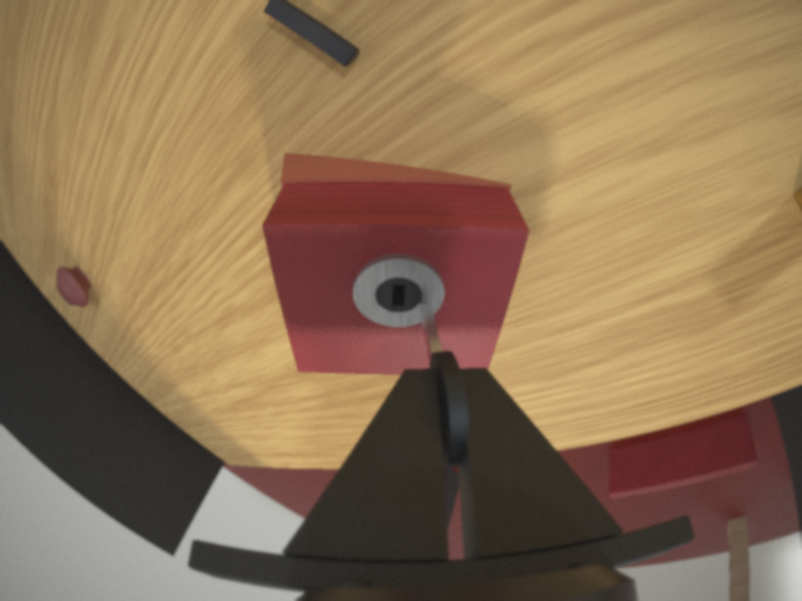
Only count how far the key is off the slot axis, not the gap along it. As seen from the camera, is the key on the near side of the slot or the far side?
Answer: far
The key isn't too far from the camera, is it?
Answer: Yes, it is.
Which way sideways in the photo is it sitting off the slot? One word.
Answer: right
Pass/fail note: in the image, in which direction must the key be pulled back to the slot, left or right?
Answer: Left
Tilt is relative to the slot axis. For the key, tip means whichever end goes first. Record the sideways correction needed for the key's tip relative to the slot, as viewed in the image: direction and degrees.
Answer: Right, 6°
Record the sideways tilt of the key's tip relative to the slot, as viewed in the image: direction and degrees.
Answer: Left, 6°
